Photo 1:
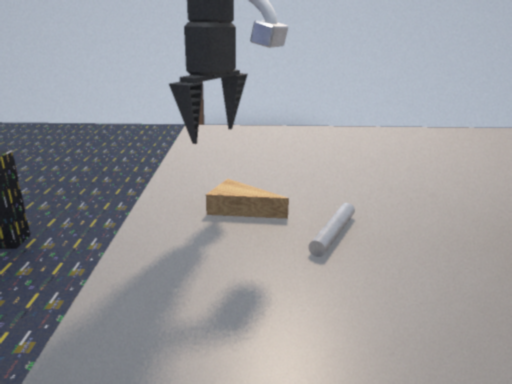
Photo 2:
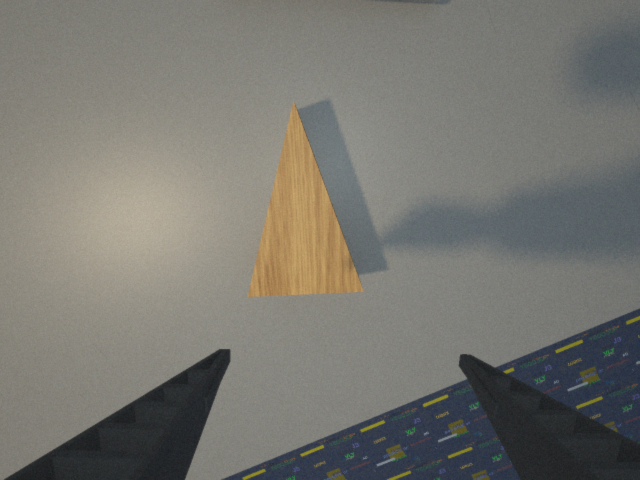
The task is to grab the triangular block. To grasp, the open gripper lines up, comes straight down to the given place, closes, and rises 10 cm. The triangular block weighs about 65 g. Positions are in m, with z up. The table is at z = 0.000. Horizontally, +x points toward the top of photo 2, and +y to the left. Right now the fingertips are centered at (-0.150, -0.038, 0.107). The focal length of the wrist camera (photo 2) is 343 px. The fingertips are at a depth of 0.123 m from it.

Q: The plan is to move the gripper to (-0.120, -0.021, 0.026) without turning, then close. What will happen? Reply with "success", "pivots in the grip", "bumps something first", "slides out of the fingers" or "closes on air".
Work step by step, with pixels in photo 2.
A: Open fingertips: (233, 230) and (377, 233)
Their height above the table: 0.026 m
Way in: clear.
The fingers overlap it by 0.005 m from their tips.
Width at the pads: 0.045 m
Once gripped, the pads press on it about 20° from head-on.
Weight: about 65 g
Center of mass: (303, 229), 0.001 m horizontally from the middle of where it's gripped
The pads can hold that.
Answer: success

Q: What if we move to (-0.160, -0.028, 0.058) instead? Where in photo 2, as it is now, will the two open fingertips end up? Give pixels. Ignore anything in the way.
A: (235, 319) and (397, 323)

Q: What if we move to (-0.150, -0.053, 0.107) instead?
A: (270, 355) and (499, 360)

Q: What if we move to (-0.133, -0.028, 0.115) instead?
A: (190, 322) and (442, 328)

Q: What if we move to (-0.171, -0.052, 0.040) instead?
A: (287, 324) and (432, 327)
